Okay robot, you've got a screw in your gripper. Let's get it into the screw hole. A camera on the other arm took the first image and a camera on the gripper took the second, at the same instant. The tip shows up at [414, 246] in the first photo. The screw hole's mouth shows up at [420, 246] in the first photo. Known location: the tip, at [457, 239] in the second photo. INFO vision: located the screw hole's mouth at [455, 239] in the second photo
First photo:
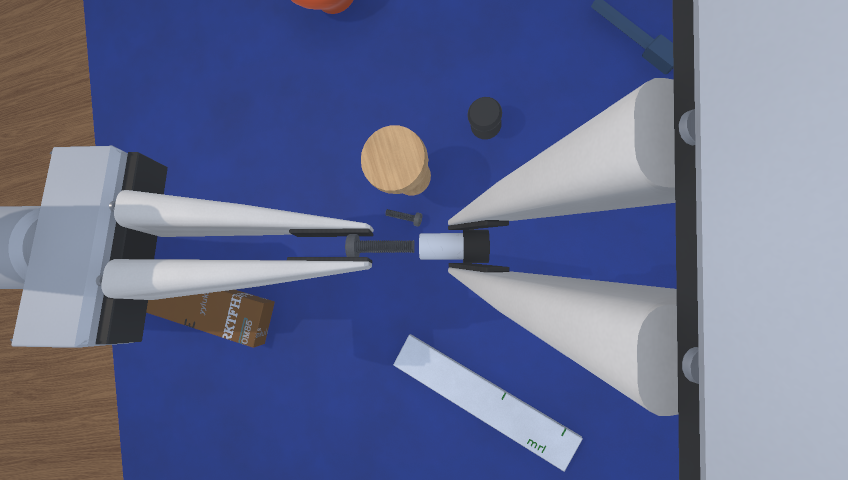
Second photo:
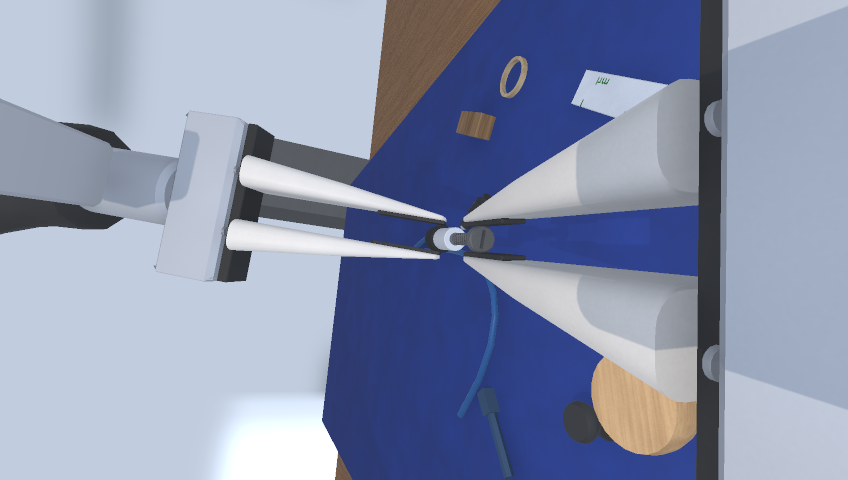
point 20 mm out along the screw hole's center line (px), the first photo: [376, 246]
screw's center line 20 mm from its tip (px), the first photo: [370, 246]
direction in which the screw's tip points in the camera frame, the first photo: [1.00, 0.00, -0.08]
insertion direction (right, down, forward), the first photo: [1.00, 0.00, -0.08]
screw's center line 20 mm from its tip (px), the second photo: [473, 239]
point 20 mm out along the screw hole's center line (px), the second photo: [470, 239]
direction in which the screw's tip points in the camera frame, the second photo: [-0.26, -0.01, 0.96]
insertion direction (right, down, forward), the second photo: [-0.26, 0.00, 0.97]
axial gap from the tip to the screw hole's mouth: 0.27 cm
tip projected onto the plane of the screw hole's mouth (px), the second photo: [455, 239]
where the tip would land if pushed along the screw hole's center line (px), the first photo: [420, 246]
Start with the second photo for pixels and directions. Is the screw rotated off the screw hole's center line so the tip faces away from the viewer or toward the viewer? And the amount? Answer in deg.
0°
